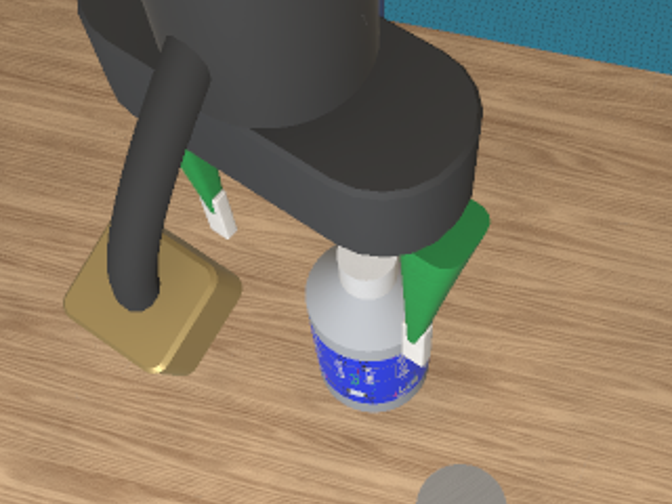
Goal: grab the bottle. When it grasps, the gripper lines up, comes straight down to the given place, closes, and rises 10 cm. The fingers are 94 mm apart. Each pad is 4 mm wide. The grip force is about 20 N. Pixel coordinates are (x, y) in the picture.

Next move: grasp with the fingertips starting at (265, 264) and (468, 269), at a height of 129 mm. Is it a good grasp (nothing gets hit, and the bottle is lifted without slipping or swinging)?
Yes
